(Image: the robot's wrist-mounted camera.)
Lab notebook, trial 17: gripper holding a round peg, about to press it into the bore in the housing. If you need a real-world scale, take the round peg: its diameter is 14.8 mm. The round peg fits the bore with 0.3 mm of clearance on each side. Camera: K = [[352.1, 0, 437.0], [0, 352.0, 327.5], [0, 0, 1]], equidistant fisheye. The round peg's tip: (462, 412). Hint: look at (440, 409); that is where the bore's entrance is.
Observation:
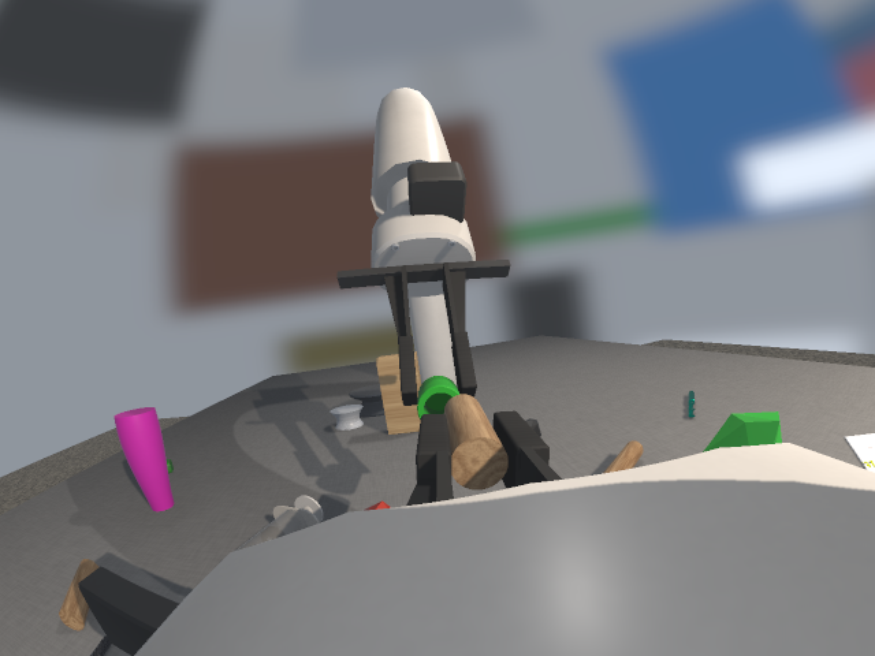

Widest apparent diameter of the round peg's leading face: 38 px
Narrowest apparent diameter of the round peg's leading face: 36 px
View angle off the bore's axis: 15 deg
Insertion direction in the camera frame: [-0.04, -0.03, 1.00]
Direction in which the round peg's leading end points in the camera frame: [-0.01, -0.02, 1.00]
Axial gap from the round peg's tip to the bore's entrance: 21 mm
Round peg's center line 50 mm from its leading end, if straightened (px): (483, 463)
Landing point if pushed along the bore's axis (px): (457, 399)
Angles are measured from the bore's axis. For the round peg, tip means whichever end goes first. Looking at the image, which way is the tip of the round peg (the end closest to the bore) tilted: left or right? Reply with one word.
right
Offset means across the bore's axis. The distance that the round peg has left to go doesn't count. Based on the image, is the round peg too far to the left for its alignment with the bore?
No
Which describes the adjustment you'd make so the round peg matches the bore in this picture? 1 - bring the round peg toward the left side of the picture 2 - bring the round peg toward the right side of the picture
1
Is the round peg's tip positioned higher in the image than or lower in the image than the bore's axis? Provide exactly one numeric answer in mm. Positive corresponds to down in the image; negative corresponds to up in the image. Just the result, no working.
-4
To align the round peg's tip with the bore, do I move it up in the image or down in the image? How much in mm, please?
Down, 4 mm
